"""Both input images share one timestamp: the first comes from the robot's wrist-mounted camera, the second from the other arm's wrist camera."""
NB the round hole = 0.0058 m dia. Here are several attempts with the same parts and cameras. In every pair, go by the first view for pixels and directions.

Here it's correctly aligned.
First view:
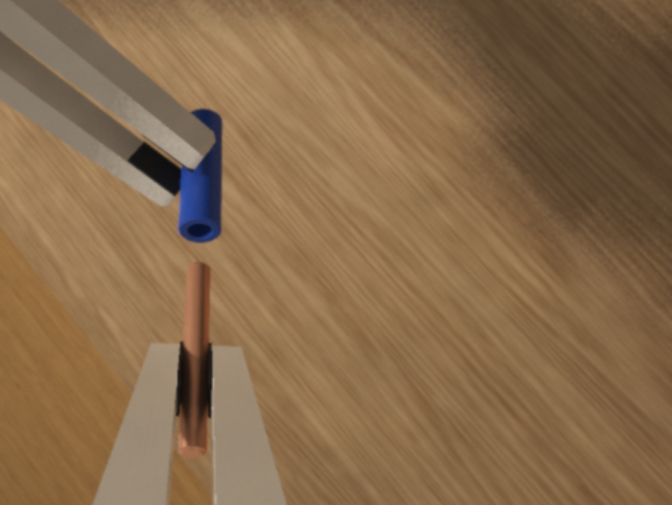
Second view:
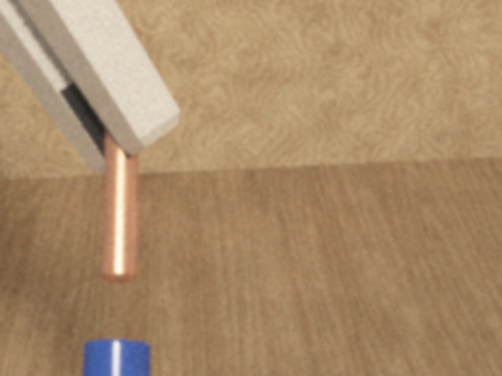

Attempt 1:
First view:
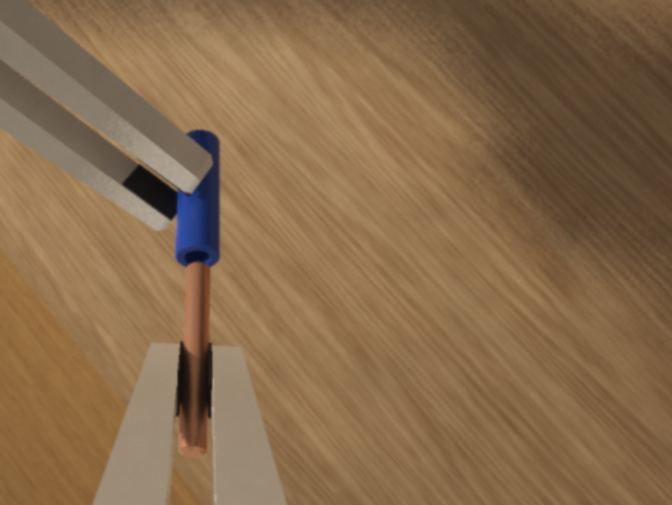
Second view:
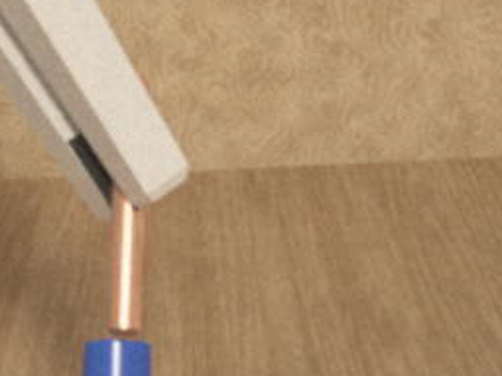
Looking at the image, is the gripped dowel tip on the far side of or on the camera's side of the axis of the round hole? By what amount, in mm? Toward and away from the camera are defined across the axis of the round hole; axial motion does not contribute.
far side, 1.2 mm
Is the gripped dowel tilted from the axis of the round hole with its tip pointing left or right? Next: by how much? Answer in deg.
right, 1°
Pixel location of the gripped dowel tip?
x=198, y=266
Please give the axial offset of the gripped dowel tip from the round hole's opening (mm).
1.4 mm

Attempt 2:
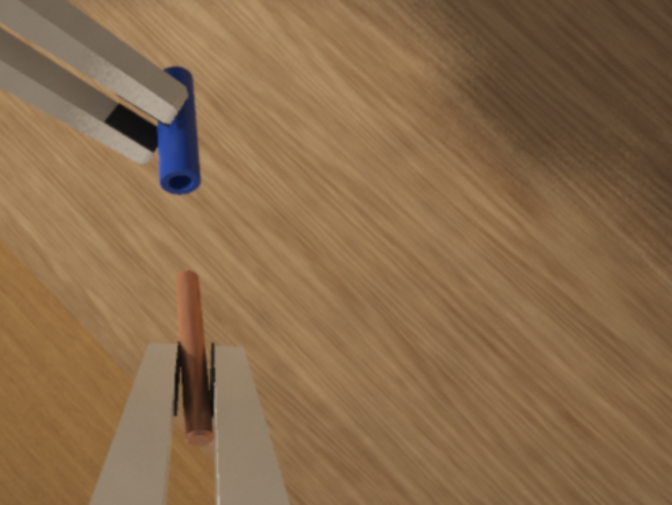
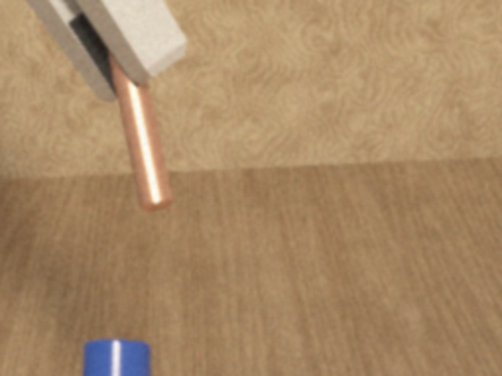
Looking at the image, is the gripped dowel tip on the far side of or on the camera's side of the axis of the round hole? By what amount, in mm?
far side, 6.9 mm
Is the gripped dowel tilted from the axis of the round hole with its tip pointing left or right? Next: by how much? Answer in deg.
left, 1°
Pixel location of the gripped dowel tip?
x=187, y=276
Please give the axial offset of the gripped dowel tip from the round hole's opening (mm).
22.7 mm

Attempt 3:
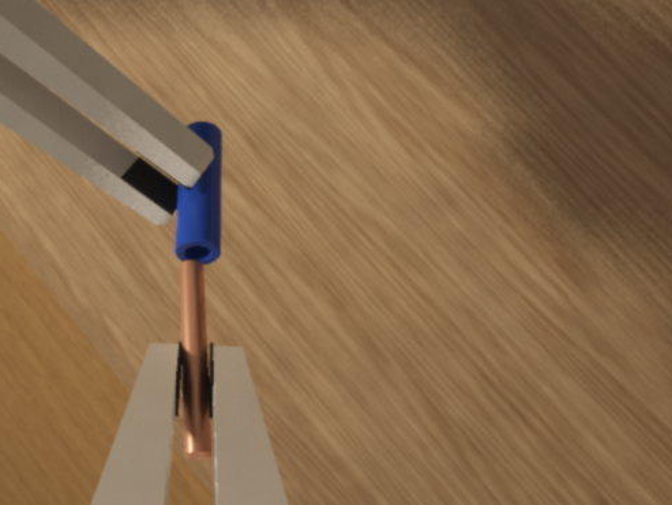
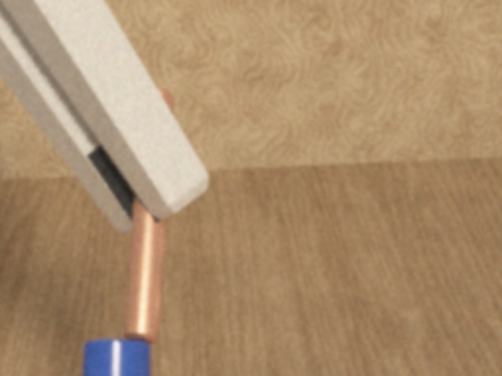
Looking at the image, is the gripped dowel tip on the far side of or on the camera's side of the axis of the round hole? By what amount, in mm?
far side, 3.4 mm
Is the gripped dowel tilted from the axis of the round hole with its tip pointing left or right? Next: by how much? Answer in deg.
left, 4°
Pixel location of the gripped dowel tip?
x=191, y=263
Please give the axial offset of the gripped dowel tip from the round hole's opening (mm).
0.4 mm

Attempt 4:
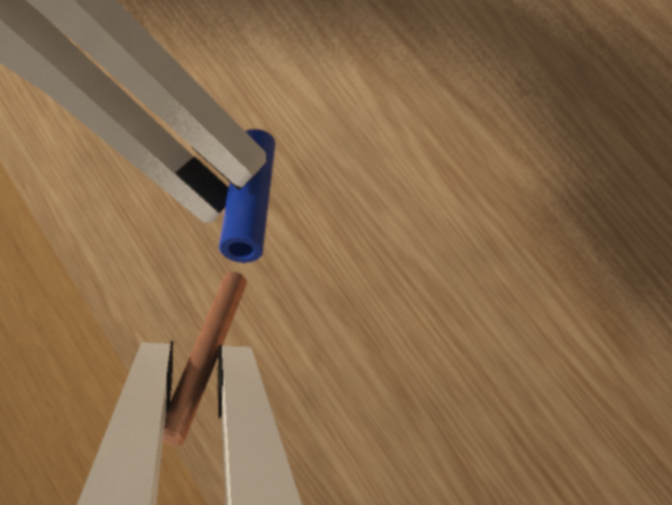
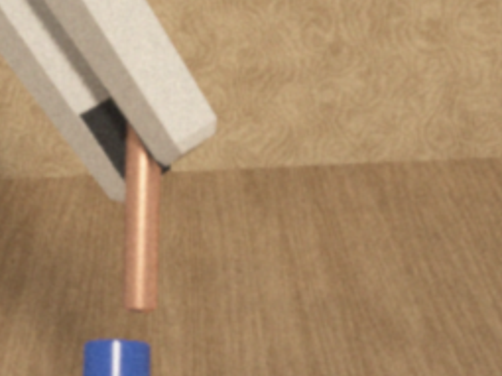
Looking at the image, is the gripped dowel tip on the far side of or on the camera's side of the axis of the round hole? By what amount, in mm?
far side, 3.7 mm
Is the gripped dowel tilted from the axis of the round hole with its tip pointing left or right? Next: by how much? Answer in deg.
right, 11°
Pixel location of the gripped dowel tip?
x=236, y=277
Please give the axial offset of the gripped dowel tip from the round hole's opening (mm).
5.2 mm

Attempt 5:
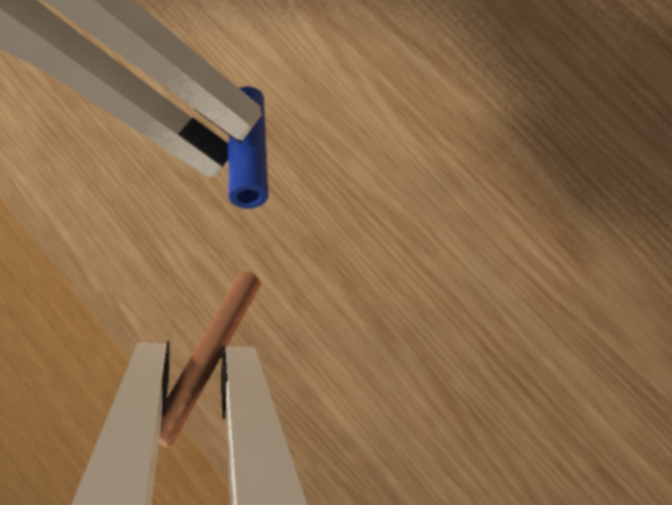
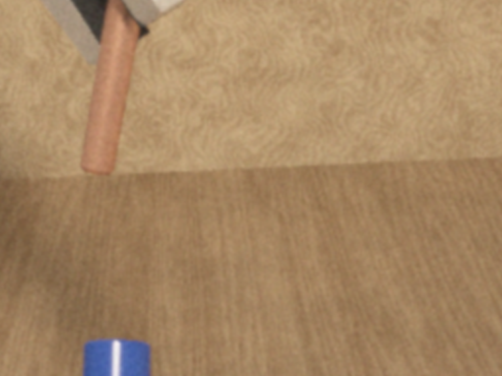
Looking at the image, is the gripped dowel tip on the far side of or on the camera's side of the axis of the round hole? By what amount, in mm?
camera's side, 4.4 mm
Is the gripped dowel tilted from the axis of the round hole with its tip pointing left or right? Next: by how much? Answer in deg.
right, 26°
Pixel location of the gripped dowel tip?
x=251, y=277
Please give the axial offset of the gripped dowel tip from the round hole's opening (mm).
27.0 mm
